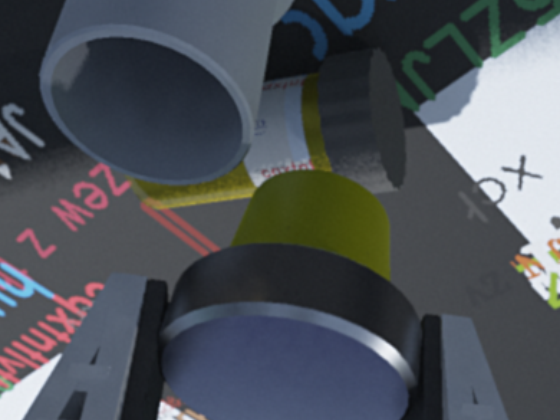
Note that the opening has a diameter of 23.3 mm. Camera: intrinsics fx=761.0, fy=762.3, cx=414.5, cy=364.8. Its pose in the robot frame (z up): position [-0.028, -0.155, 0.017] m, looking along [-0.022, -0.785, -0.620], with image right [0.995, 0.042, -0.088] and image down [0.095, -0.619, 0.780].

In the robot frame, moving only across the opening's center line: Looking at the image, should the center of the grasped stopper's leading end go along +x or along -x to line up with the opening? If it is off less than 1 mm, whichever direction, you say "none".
-x
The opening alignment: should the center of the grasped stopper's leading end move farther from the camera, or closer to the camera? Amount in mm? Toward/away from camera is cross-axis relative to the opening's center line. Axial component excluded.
Closer, 9.2 mm
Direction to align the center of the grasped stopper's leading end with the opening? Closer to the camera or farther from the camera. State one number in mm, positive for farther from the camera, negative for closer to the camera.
-9.2
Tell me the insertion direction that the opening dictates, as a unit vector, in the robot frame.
[-0.07, 0.16, -0.98]
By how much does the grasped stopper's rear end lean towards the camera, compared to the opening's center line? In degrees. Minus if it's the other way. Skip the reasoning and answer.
2.6
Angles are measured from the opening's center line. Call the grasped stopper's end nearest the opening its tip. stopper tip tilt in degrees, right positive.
4.4
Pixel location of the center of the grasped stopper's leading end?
(319, 222)
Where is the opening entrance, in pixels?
(149, 116)
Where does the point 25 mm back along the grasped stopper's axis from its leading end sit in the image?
(290, 369)
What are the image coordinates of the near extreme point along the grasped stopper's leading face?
(335, 173)
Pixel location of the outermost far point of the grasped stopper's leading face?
(305, 265)
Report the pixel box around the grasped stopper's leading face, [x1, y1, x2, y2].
[249, 169, 389, 268]
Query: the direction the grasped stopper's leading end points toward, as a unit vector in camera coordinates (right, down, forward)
[0.08, -0.84, 0.54]
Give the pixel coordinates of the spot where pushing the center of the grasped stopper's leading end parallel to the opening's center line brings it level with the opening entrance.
(321, 204)
